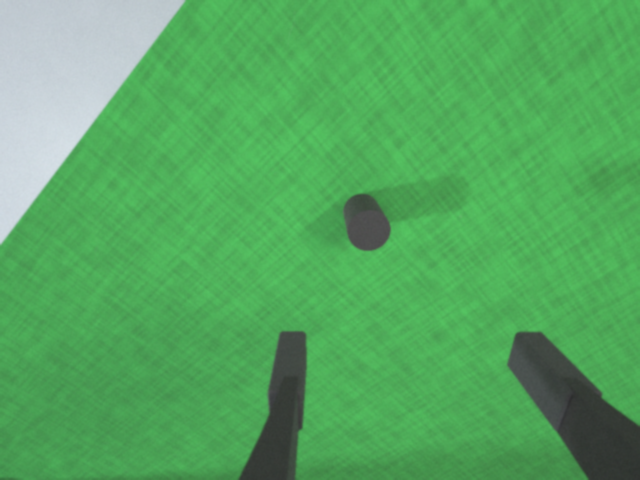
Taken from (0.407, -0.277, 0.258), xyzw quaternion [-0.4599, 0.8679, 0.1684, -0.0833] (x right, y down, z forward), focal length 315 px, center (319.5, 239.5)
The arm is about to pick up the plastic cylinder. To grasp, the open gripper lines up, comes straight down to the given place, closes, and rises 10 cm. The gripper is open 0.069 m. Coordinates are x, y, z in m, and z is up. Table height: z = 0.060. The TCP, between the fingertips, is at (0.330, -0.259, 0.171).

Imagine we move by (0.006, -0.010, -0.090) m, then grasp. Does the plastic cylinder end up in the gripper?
Yes.

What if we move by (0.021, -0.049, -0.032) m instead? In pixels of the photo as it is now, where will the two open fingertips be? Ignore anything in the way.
(384, 196) and (566, 195)

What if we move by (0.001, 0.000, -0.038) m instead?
(309, 287) and (461, 287)
